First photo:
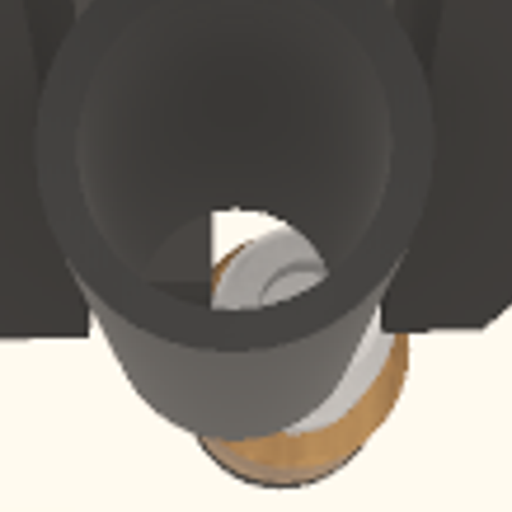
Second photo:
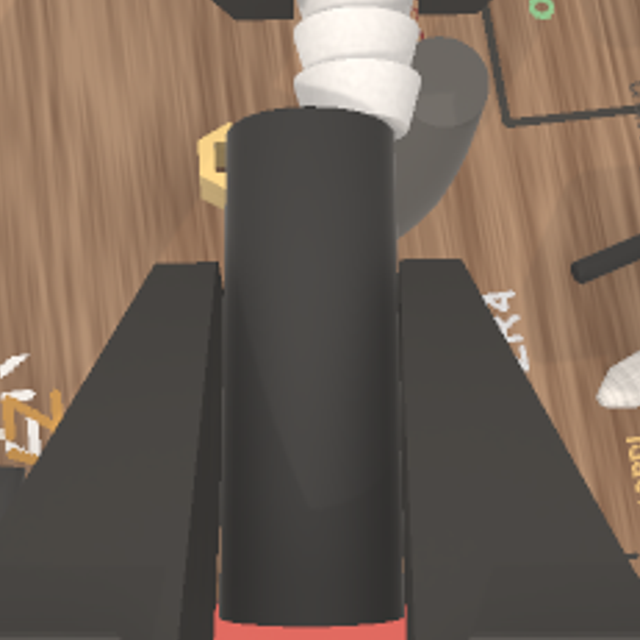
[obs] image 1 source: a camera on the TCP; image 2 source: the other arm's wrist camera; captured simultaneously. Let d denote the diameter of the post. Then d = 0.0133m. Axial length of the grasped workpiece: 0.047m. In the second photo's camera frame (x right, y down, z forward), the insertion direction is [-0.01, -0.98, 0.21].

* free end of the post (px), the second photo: x=358, y=130
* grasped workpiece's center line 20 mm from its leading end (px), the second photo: x=311, y=327
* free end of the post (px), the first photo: x=306, y=309
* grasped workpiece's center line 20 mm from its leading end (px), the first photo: x=234, y=260
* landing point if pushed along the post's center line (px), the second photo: x=310, y=132
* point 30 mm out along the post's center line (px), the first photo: x=332, y=225
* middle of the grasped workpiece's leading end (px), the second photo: x=310, y=134
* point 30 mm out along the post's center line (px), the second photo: x=364, y=426
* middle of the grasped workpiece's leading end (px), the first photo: x=235, y=312
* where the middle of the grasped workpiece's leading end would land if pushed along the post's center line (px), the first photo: x=235, y=313
